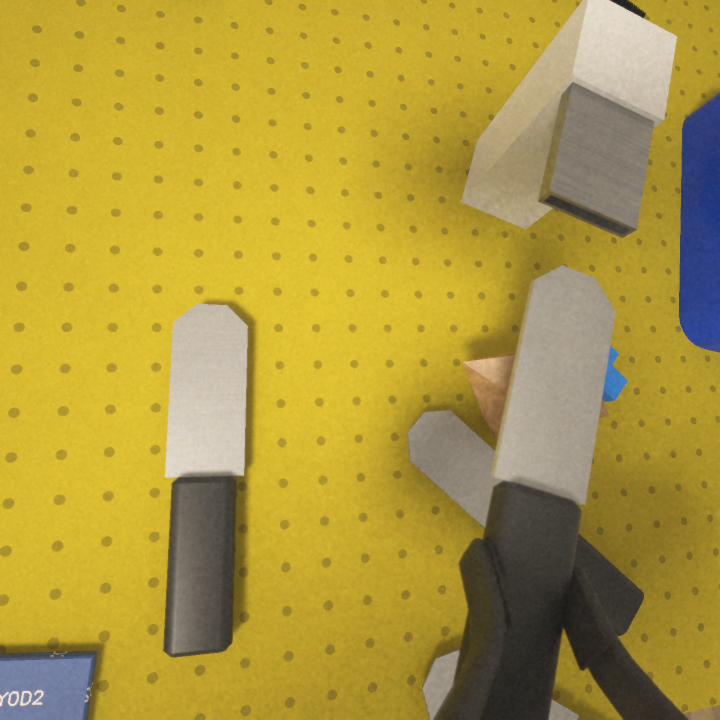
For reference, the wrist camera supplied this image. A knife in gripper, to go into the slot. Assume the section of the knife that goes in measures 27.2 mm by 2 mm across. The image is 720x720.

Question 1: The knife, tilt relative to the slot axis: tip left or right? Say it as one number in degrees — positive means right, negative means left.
-0.3
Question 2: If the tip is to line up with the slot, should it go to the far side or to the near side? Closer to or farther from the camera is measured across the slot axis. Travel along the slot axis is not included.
Far side
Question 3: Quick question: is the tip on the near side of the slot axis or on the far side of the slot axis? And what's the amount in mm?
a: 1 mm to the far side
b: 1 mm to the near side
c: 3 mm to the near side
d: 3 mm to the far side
c
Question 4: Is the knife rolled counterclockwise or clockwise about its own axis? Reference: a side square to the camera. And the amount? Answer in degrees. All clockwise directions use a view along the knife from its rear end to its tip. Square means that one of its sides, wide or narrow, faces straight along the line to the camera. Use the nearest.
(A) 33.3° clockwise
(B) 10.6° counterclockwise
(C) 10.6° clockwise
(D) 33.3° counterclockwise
A
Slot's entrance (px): (587, 215)
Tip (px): (578, 272)
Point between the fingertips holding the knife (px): (519, 560)
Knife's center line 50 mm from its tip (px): (547, 437)
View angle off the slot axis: 55.1°
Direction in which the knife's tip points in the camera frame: [0.27, -0.93, 0.24]
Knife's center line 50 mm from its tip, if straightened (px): (546, 436)
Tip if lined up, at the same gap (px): (575, 276)
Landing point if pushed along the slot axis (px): (589, 209)
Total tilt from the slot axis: 0.3°
